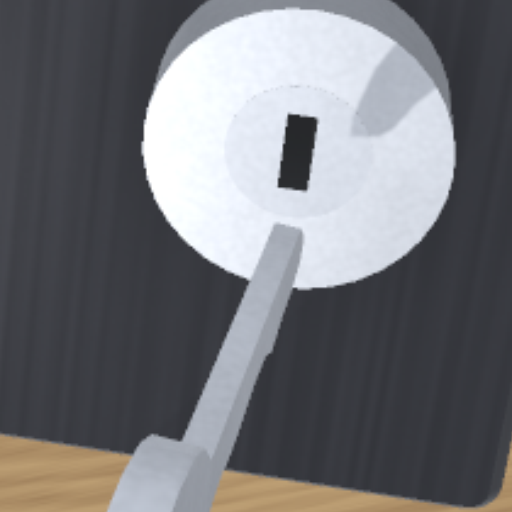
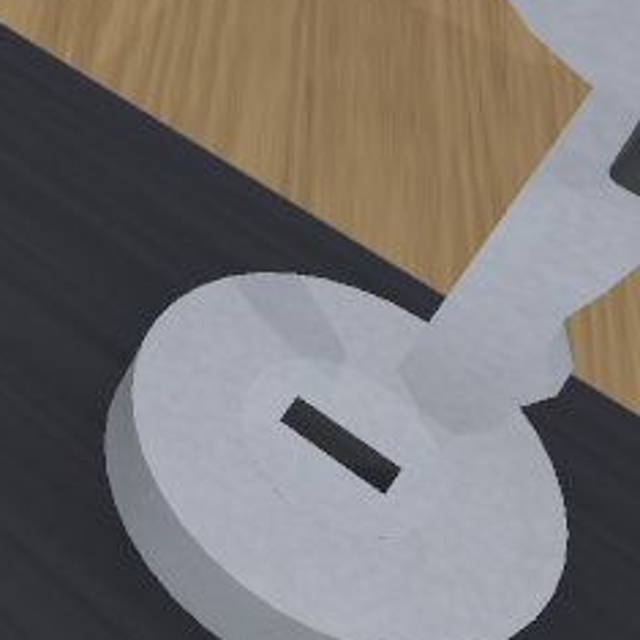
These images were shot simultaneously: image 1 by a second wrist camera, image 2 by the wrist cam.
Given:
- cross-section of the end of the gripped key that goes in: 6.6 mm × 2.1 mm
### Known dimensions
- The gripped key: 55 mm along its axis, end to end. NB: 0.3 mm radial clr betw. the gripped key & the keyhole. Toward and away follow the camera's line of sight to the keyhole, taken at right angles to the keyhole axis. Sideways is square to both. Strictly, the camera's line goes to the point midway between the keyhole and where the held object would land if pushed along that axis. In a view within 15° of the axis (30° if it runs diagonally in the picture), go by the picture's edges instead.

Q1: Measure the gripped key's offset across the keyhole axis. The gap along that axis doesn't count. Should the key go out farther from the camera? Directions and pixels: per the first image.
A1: No
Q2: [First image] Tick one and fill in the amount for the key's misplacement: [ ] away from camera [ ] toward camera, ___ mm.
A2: Away from camera, 3.1 mm
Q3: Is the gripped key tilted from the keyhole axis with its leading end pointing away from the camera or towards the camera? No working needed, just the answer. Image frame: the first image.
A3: away
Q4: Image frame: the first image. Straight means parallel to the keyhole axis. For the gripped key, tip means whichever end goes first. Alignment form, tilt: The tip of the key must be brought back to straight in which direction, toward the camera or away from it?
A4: The tip must be brought back 3° toward the camera.
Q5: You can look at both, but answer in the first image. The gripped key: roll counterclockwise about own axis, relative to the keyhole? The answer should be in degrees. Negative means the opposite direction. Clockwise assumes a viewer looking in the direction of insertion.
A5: 0
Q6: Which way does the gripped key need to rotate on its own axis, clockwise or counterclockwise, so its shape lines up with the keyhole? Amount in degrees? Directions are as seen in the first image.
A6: 0°
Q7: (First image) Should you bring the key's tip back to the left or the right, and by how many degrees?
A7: The left, 8°
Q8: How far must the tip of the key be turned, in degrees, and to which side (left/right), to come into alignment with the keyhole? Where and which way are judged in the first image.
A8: 8 degrees, left
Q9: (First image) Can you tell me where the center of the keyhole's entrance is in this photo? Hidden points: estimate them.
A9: (297,152)
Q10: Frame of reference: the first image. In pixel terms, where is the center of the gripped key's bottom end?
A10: (289,244)
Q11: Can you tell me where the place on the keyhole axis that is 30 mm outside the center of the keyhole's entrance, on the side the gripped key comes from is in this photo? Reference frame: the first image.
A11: (276,376)
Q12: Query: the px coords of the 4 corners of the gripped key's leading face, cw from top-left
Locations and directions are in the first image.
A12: (278,230), (304,236), (300,258), (275,252)
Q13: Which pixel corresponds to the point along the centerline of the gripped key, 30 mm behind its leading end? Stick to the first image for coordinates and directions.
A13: (195,482)
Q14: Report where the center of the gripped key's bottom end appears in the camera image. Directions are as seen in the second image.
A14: (446,411)
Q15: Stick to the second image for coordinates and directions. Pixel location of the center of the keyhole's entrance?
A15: (339,444)
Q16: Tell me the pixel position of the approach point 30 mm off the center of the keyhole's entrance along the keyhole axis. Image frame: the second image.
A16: (552,190)
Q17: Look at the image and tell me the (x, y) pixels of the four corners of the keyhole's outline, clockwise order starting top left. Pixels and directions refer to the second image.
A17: (297,395), (402,468), (384,495), (279,420)
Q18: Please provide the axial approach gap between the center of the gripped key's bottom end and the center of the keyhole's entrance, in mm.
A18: 9.2 mm
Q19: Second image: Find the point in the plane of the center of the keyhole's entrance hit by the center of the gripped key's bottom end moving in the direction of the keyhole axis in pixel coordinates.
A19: (387,474)
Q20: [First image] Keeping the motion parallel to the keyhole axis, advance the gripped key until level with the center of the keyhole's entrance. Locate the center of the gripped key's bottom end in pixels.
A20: (295,184)
